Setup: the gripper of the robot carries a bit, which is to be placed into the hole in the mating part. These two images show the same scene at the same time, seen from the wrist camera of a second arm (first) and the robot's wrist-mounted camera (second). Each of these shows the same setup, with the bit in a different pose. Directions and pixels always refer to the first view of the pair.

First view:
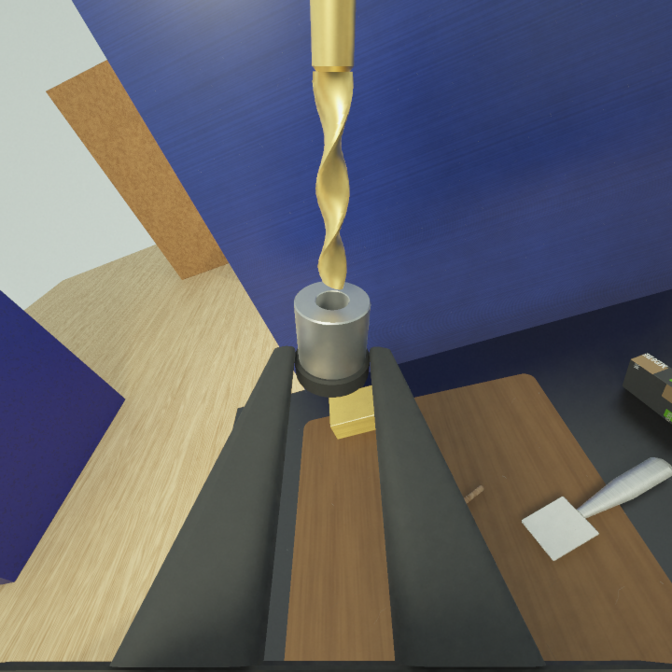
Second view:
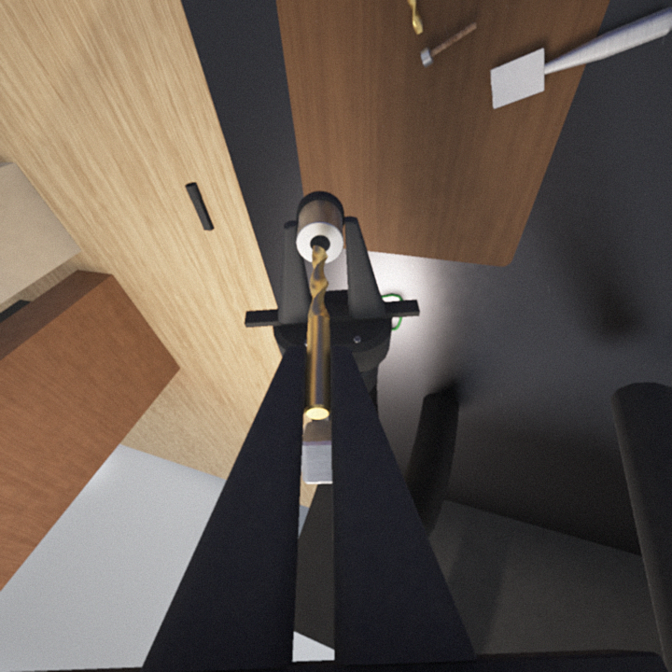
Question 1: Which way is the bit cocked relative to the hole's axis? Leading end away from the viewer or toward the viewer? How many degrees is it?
0°
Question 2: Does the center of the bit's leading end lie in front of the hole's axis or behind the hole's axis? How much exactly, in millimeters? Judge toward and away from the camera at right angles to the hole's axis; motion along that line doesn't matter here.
0 mm
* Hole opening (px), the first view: (332, 299)
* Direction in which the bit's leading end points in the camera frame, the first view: [-0.01, 0.76, 0.65]
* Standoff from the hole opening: 5 mm

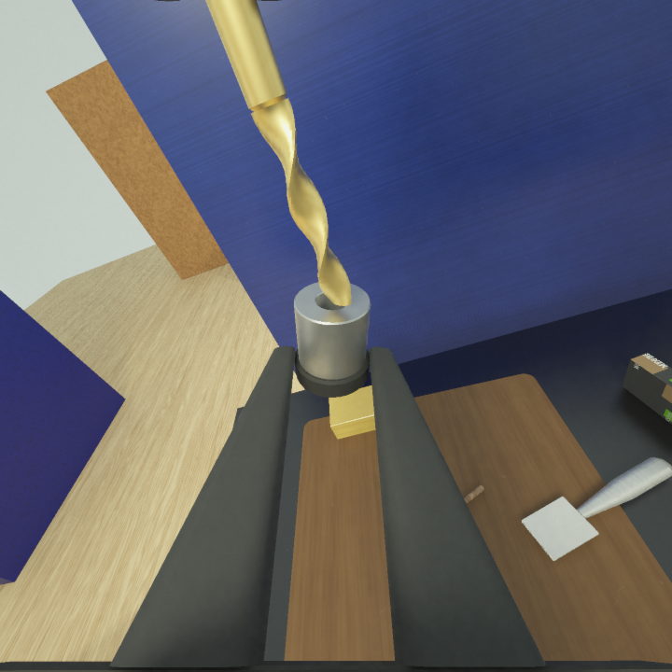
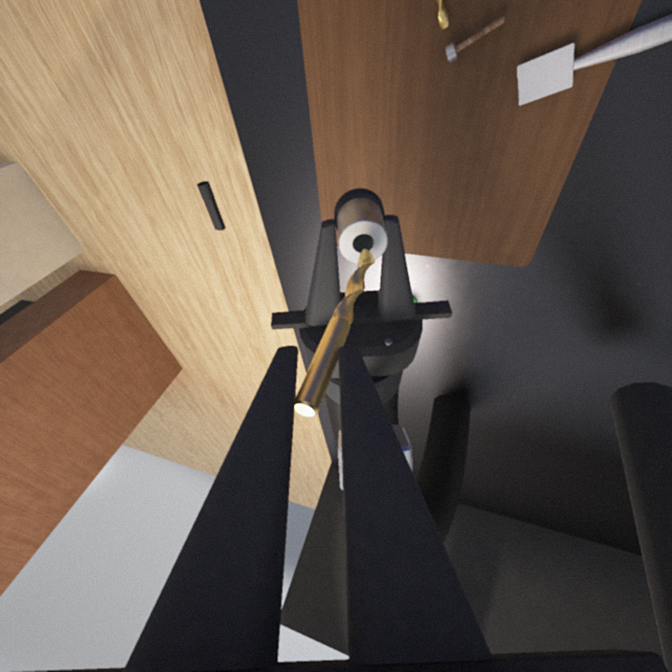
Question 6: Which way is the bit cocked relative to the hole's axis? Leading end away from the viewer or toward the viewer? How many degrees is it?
Toward, 2°
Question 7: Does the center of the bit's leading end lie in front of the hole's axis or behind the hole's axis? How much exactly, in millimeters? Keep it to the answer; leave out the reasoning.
In front, 5 mm
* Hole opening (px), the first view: (332, 299)
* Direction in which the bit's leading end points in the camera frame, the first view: [0.30, 0.75, 0.59]
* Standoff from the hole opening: 3 mm

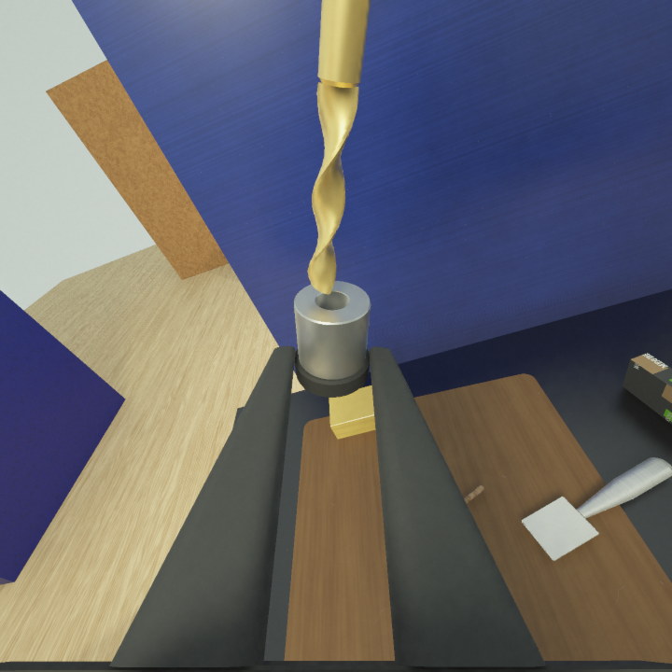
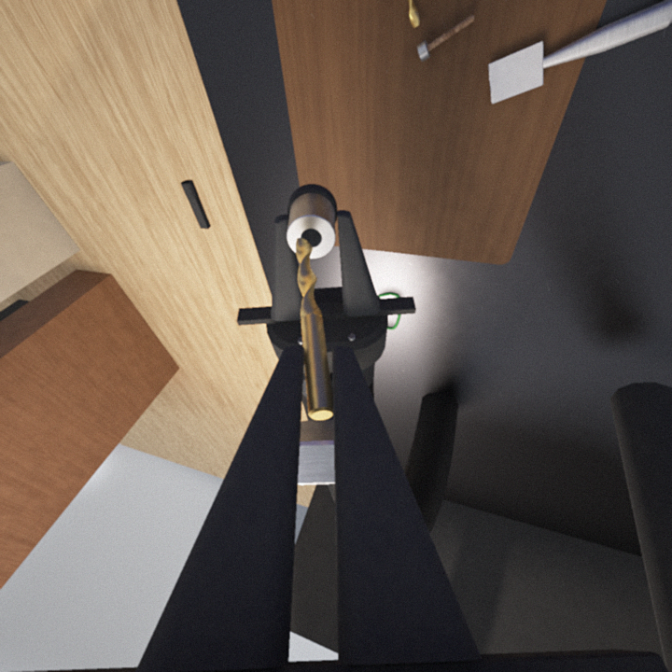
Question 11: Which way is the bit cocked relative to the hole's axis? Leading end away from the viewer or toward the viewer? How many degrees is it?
Away, 5°
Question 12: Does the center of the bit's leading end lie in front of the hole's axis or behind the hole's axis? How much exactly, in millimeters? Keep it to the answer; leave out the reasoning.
Behind, 1 mm
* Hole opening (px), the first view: (332, 299)
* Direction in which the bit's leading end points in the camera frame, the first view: [-0.11, 0.70, 0.70]
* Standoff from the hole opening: 4 mm
